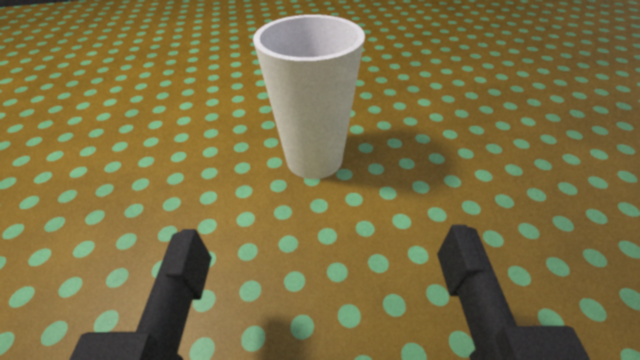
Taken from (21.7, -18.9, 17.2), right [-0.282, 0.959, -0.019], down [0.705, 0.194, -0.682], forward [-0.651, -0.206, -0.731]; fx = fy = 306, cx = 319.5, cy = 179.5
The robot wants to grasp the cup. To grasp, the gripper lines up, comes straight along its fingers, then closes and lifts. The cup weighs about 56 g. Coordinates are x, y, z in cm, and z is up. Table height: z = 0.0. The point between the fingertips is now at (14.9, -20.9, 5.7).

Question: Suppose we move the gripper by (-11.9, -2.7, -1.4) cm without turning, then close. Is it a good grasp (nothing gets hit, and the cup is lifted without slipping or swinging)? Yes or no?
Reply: Yes

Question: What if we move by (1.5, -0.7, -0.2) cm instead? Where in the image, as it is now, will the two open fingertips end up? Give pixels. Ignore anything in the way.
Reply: (173, 273) and (424, 269)

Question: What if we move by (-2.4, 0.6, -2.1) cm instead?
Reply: (249, 229) and (444, 226)
